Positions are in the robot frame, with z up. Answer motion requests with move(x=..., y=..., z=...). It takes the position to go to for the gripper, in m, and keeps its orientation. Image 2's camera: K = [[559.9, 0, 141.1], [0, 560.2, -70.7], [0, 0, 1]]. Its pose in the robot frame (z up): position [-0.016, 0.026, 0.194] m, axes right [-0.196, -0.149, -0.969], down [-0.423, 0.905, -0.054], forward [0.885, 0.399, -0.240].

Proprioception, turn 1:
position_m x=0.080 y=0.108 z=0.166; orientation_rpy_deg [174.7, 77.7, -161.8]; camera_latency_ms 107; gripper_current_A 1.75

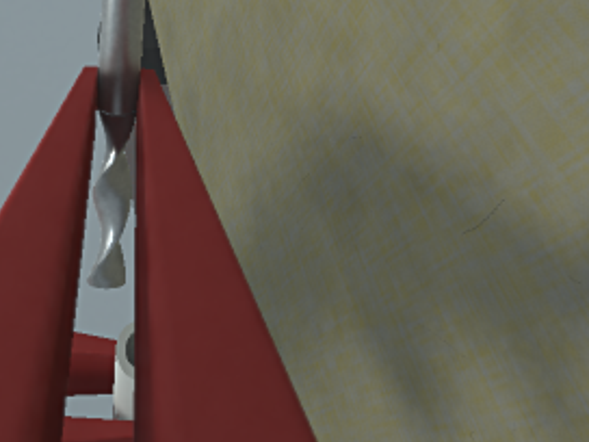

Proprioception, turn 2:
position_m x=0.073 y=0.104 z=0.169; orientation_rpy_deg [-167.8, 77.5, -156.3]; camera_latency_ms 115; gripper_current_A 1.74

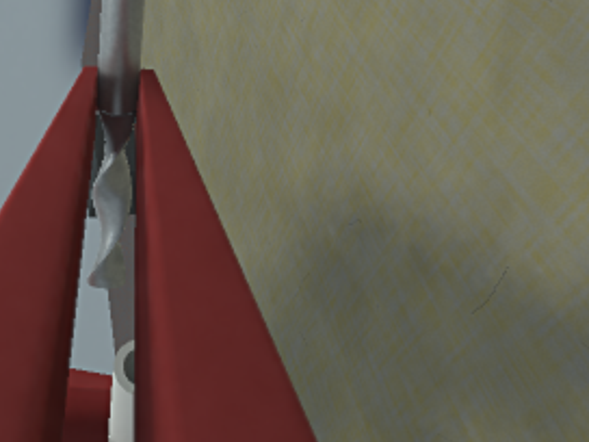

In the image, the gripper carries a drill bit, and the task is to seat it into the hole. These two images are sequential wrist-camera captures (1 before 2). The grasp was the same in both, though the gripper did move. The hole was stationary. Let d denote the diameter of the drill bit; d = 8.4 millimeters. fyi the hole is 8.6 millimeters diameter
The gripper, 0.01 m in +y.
move(x=0.073, y=0.114, z=0.169)
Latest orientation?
[-167.8, 77.5, -156.3]
